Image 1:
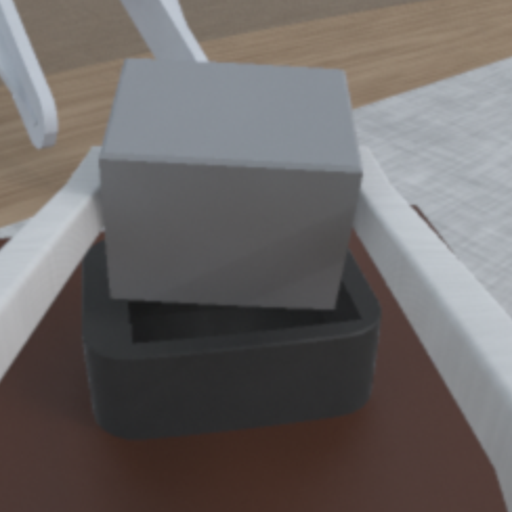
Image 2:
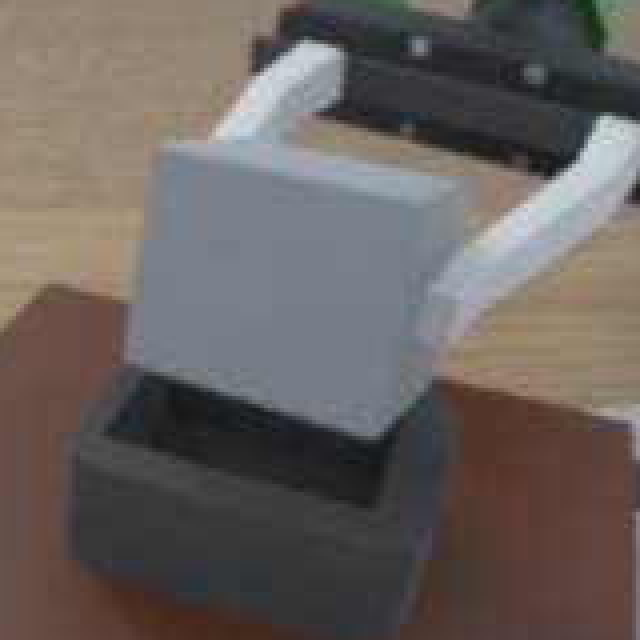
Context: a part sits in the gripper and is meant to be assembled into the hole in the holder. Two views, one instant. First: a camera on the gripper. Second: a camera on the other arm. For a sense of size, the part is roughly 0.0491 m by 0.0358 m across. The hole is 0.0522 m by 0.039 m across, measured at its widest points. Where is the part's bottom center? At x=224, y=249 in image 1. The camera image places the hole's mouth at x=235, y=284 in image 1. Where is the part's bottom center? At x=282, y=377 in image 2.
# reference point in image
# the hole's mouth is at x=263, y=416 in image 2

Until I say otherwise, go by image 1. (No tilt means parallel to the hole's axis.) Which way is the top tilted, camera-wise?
Toward the camera.
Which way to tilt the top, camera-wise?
Away from the camera.
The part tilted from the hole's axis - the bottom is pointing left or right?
Left
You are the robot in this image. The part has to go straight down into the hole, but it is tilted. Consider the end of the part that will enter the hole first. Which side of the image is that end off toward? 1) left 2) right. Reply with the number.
1
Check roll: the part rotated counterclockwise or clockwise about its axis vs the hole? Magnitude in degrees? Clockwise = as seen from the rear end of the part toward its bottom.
Clockwise, 10 deg
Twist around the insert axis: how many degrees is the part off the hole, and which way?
10°, clockwise
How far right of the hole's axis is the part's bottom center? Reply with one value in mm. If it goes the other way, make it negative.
-2.4
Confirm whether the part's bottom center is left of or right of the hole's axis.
Left
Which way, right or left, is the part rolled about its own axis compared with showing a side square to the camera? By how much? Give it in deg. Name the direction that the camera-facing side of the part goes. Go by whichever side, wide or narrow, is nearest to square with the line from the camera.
Right, 1 deg
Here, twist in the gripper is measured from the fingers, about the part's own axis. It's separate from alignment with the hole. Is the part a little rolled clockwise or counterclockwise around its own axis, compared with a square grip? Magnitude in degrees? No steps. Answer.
0 deg
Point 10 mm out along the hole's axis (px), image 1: x=235, y=249
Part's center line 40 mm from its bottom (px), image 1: x=233, y=110
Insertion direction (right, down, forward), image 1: [0.00, 0.91, 0.42]
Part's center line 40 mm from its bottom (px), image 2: x=318, y=168
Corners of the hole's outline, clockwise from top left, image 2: x=171, y=337, x=409, y=396, x=374, y=511, x=99, y=435
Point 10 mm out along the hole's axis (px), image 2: x=270, y=373
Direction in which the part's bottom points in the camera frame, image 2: [-0.12, 0.97, 0.22]
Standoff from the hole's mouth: 10.0 mm
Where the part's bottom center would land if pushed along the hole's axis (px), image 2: x=275, y=420
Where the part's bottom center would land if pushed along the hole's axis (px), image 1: x=225, y=284
